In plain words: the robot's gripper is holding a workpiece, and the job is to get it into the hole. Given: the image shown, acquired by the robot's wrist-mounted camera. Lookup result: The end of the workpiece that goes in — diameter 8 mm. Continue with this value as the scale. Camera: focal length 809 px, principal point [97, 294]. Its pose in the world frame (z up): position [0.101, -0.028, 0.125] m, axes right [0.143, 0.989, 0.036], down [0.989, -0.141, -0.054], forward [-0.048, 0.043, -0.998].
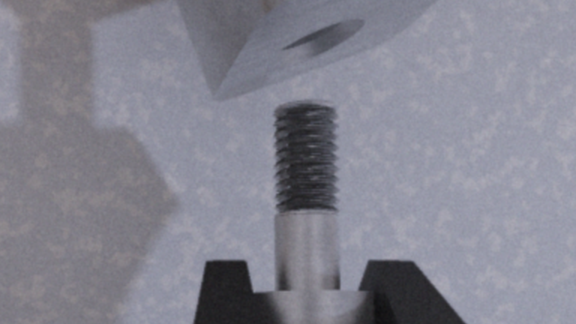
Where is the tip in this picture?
[305, 108]

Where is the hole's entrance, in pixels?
[314, 45]

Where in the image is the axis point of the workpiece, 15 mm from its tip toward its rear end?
[306, 230]

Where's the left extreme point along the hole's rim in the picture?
[278, 61]

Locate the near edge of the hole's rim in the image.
[311, 36]

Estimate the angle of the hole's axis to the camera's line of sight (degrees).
77

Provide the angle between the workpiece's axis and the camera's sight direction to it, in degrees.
75

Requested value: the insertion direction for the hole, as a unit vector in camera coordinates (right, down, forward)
[-0.35, -0.94, 0.04]

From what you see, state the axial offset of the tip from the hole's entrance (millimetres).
6.0

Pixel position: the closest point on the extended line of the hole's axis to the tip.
[332, 92]

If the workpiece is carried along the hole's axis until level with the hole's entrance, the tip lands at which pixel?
[288, 62]

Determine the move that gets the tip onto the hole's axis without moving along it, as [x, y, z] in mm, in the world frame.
[-0.4, 2.1, 4.0]

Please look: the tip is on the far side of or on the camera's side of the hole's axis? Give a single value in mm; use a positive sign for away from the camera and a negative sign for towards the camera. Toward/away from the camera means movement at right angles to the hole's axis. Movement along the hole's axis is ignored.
2.9

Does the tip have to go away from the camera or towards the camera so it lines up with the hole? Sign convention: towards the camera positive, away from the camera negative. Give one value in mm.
2.9

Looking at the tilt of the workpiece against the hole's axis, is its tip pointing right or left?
Right

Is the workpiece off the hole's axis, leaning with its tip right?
Yes

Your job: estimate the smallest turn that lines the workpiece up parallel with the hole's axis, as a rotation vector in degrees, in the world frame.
[0, -1, 20]

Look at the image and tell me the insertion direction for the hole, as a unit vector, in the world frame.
[-0.98, -0.21, 0.00]

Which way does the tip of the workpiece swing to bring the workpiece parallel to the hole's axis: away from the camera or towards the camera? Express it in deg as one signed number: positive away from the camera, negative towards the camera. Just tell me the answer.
-7

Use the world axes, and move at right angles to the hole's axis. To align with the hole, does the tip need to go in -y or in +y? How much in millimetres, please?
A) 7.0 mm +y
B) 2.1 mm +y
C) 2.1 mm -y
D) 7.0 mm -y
B
